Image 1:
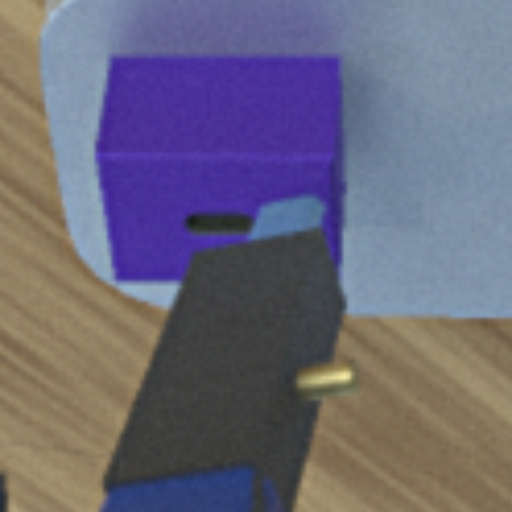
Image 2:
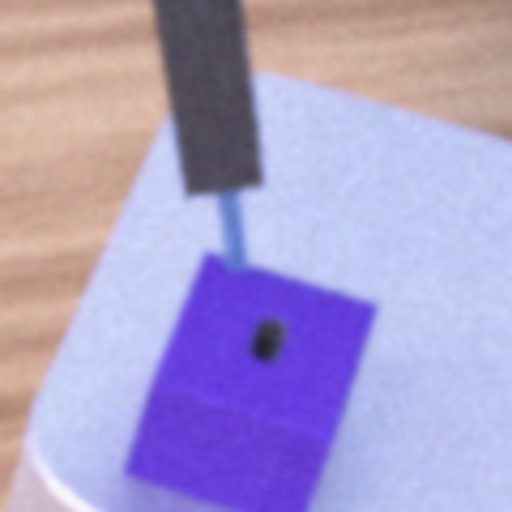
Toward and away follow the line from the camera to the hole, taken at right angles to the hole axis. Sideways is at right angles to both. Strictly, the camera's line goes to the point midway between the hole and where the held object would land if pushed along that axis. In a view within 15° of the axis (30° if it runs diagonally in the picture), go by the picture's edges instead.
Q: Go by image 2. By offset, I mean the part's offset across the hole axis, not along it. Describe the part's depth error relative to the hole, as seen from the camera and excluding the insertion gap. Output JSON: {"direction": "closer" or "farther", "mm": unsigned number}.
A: {"direction": "farther", "mm": 6.6}
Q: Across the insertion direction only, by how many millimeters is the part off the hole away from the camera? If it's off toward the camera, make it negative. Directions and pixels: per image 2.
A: +6.6 mm
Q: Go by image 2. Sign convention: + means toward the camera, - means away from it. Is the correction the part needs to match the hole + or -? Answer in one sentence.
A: The correction is +.
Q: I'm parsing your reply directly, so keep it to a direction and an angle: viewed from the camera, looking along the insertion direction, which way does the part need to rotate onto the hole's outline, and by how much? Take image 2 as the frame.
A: clockwise 16°
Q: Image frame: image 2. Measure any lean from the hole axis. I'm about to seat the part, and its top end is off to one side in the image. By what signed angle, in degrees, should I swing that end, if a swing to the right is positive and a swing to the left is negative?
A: 20°
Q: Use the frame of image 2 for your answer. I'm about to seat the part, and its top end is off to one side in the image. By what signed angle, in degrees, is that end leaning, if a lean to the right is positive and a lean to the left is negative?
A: -20°
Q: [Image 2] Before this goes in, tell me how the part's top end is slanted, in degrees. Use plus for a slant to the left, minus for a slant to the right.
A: +20°
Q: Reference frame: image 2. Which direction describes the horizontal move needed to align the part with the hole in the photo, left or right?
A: Right
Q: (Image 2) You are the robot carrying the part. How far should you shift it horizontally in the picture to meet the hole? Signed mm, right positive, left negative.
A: +4.9 mm
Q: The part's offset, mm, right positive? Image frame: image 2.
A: -4.9 mm
